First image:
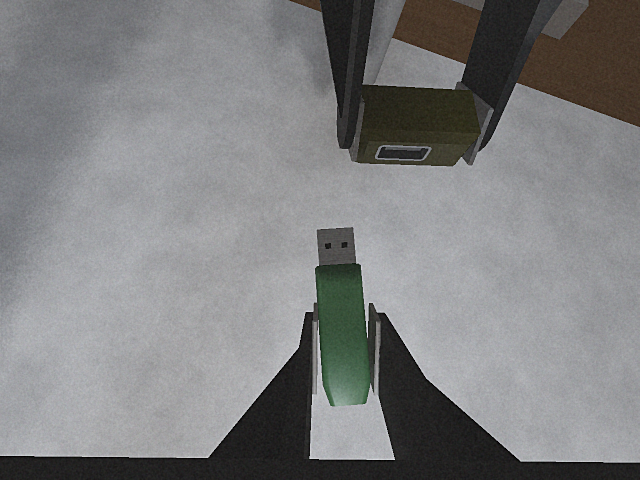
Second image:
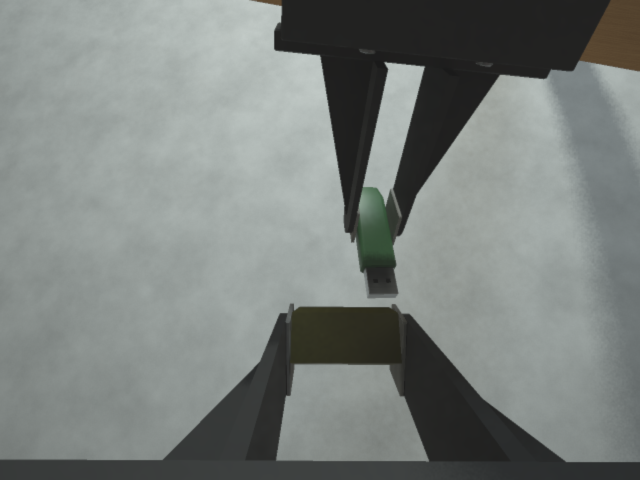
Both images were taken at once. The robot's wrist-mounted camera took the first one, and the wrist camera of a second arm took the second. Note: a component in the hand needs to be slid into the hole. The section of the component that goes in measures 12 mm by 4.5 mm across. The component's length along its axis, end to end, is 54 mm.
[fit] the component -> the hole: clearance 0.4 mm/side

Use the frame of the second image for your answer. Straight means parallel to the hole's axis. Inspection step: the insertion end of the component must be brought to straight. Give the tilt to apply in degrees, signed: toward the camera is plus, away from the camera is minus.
-10°
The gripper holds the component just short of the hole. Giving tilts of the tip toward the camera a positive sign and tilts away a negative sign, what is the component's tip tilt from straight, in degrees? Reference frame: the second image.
+10°
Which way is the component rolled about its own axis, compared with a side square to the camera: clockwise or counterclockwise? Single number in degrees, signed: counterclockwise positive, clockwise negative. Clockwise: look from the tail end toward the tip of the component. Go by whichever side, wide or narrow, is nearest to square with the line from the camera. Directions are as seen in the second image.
17
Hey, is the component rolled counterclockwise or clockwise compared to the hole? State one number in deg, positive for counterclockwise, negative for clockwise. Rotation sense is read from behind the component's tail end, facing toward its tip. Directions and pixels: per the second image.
5
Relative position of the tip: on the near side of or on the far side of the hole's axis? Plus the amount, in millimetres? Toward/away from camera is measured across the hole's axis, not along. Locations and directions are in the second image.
Far side, 31.1 mm
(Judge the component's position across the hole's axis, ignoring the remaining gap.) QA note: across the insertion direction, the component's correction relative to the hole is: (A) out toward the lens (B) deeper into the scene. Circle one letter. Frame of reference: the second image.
A
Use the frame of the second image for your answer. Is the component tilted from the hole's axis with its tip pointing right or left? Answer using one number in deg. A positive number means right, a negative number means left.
5
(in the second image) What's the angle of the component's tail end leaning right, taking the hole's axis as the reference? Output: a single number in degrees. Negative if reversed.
-5
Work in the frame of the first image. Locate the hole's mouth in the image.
[402, 153]
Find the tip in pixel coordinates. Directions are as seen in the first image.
[334, 229]
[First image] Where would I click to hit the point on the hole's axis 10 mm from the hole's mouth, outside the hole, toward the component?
[406, 186]
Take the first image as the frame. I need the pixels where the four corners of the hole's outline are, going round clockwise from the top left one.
[381, 146], [429, 148], [422, 159], [376, 157]
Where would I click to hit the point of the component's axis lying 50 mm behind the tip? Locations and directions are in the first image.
[346, 388]
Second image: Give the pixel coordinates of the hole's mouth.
[353, 309]
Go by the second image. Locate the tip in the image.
[382, 296]
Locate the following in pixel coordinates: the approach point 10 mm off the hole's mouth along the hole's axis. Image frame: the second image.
[352, 278]
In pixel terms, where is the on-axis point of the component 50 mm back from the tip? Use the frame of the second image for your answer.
[366, 197]
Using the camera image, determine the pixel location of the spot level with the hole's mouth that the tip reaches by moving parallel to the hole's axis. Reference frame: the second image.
[384, 322]
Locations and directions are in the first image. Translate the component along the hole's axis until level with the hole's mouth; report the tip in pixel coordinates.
[333, 200]
